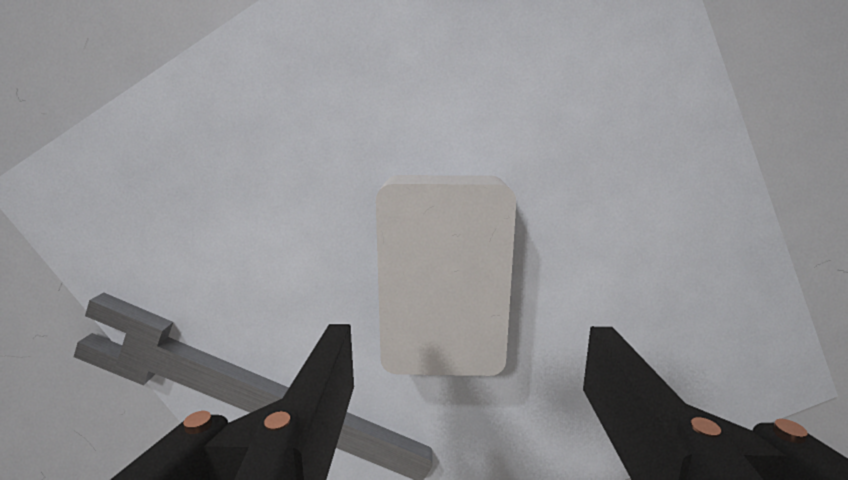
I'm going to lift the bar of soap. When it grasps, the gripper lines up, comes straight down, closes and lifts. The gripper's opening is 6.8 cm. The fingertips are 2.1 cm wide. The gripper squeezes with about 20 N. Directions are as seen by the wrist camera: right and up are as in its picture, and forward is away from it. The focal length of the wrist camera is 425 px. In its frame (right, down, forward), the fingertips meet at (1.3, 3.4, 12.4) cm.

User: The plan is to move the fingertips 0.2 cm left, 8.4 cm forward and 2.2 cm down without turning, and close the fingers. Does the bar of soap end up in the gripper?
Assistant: Yes

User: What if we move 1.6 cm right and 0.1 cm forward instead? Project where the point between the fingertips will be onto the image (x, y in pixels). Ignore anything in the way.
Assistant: (522, 356)

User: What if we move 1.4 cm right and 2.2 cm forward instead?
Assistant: (503, 339)
